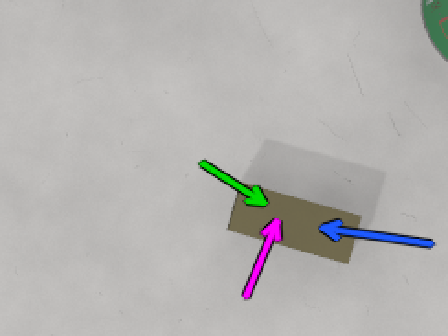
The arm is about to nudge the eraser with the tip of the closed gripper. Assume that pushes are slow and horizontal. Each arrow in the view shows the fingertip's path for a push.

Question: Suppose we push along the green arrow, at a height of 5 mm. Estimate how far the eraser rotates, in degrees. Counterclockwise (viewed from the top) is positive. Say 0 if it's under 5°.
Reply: 0
